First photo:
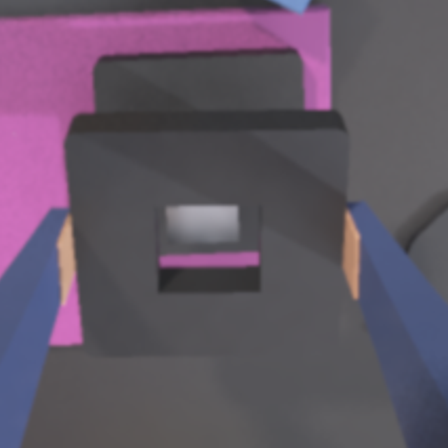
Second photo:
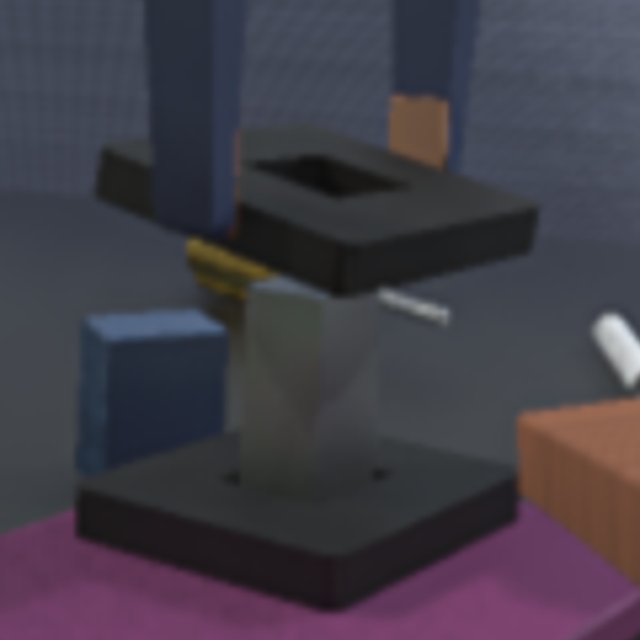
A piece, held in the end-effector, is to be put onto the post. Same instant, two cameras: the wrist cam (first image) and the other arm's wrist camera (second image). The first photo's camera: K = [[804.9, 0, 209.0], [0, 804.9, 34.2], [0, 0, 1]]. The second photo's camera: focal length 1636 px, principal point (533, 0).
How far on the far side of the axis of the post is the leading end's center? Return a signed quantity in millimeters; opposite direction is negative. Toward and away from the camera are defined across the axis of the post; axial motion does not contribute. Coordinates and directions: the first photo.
-0.9
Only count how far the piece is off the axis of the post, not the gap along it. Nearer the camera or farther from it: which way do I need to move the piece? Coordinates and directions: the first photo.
Farther from it.
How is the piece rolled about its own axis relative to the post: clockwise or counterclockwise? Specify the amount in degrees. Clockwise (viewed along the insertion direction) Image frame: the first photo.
clockwise, 1.4 deg
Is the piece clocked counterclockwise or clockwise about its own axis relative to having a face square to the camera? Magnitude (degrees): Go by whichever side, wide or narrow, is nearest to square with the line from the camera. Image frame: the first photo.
counterclockwise, 0.9 deg
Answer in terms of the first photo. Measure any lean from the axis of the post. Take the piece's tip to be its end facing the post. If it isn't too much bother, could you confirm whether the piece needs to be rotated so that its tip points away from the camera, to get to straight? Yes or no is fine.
Yes
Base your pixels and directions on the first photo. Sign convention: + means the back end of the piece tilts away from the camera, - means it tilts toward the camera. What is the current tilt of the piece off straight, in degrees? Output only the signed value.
+10.2
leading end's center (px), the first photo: (208, 224)
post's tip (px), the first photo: (202, 209)
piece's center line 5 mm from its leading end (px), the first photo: (208, 240)
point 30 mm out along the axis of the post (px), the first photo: (202, 283)
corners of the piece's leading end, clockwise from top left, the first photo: (69, 111), (343, 108), (332, 325), (89, 328)
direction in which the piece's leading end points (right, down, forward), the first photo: [0.00, -0.37, 0.93]
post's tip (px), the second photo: (315, 285)
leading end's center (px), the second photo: (318, 225)
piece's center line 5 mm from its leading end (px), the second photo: (324, 194)
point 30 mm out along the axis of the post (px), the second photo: (324, 91)
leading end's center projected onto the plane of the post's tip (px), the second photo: (316, 283)
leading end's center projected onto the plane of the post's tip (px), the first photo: (208, 205)
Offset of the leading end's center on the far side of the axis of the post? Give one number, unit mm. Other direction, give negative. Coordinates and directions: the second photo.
1.5
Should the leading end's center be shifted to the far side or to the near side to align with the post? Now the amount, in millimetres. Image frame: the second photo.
near side, 1.5 mm
